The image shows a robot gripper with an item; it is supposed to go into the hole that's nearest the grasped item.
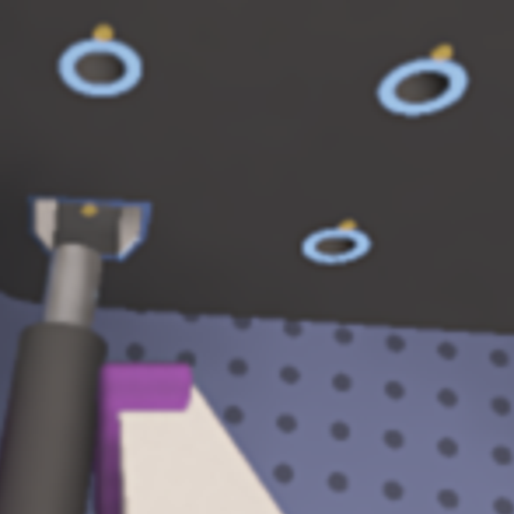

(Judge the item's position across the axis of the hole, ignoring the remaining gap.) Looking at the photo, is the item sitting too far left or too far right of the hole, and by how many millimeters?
Too far left, 1.2 mm

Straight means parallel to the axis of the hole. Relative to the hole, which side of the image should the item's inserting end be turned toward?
Left

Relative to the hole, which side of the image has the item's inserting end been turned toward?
Right

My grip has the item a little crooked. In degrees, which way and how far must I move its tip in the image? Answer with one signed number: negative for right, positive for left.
4°

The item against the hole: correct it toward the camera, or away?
toward the camera

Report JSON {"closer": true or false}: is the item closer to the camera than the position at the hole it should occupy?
{"closer": false}

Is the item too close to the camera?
No.

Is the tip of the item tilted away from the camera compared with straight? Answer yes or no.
yes

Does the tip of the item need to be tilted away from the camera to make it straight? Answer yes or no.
no
